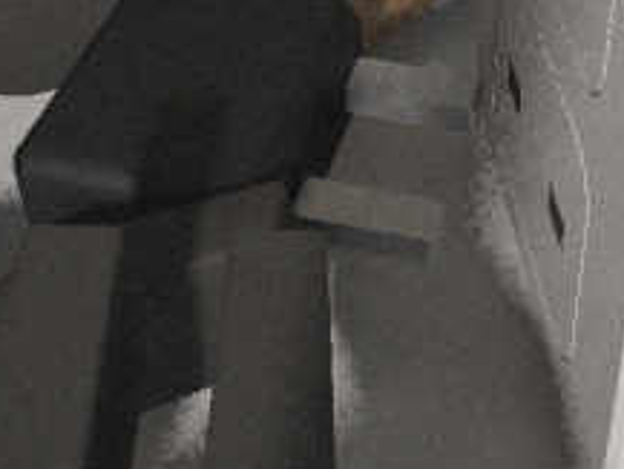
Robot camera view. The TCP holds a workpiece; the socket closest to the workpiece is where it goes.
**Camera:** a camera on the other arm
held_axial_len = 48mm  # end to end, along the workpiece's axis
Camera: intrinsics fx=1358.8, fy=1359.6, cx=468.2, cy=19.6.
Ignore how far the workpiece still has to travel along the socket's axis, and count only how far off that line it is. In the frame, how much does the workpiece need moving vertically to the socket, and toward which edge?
0.9 mm, toward the top edge
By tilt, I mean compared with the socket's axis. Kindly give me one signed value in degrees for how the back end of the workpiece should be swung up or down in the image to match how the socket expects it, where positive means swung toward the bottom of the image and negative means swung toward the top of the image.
+17°
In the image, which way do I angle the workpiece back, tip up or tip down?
Tip up
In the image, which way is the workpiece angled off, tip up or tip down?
Tip down
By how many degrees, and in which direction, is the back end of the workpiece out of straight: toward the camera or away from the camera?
17°, away from the camera
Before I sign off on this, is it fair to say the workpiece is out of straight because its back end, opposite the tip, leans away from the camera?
Yes
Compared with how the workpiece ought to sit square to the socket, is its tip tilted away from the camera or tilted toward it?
Toward it
